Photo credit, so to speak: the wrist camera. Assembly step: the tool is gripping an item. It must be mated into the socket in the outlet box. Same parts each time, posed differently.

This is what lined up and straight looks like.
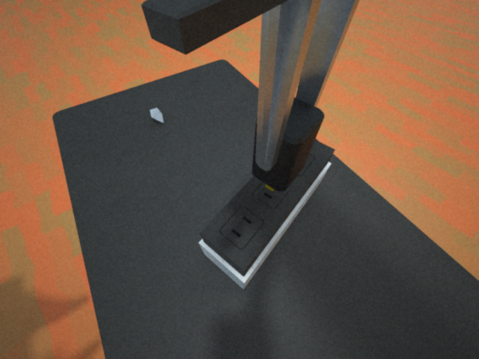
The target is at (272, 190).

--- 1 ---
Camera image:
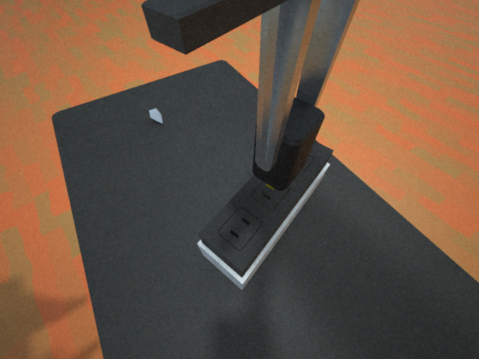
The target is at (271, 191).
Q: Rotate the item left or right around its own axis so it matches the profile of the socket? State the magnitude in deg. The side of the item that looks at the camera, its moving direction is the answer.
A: 0°

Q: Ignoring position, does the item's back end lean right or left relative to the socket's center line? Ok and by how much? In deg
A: 0°

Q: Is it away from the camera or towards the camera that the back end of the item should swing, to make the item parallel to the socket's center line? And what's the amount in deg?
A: 2° away

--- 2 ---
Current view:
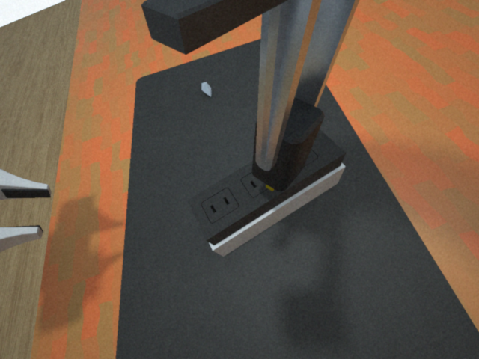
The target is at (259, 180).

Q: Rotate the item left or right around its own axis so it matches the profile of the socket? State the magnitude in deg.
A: 22° left

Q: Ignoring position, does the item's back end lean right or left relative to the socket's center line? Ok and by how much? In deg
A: 12° right

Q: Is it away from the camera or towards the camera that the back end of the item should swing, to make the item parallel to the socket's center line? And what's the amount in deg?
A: 5° towards
